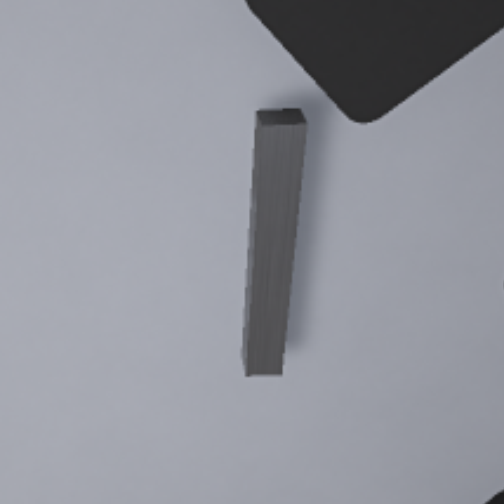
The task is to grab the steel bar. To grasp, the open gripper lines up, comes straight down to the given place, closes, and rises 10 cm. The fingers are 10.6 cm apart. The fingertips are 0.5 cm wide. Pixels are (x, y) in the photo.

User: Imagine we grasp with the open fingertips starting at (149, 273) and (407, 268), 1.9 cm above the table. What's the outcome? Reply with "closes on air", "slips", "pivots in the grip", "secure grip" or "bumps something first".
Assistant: closes on air
